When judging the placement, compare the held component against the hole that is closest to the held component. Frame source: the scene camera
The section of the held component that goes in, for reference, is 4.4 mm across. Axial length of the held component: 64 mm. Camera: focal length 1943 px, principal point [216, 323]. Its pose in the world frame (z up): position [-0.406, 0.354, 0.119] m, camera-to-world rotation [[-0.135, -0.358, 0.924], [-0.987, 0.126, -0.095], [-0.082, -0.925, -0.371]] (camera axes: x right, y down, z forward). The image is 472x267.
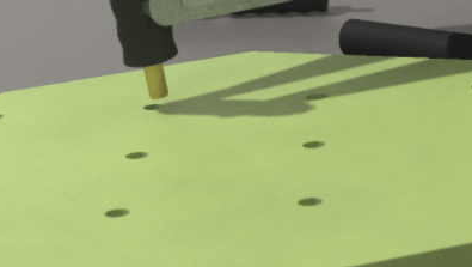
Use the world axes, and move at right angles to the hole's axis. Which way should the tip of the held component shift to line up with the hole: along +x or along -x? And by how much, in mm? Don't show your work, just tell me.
+x, 0.4 mm
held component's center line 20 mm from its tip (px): [141, 13]
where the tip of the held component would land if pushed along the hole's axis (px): [160, 106]
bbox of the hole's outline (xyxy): [143, 104, 164, 110]

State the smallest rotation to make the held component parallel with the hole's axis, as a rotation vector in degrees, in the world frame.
[7, 4, 0]
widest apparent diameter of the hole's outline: 21 px
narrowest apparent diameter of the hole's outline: 6 px
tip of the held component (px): [159, 95]

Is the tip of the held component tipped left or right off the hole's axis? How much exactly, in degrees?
right, 7°

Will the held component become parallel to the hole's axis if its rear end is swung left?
no
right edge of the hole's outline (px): [164, 106]
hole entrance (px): [153, 107]
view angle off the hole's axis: 75°
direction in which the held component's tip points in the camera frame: [0.19, 0.88, 0.44]
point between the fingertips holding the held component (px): [128, 3]

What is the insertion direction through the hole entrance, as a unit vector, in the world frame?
[0.00, 0.00, -1.00]

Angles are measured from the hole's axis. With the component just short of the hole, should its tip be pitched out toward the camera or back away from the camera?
Out toward the camera

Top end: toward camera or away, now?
toward
